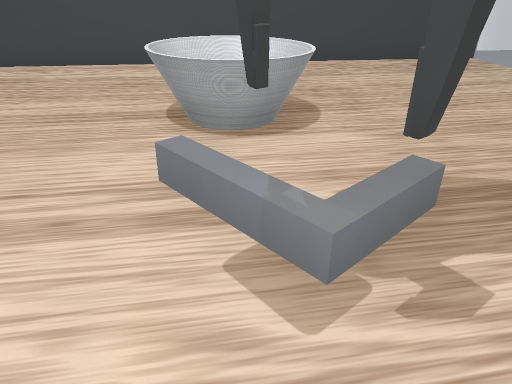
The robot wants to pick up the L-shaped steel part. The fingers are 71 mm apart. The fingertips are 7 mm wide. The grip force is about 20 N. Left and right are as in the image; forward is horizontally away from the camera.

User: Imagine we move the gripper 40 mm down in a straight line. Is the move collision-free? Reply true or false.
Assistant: true
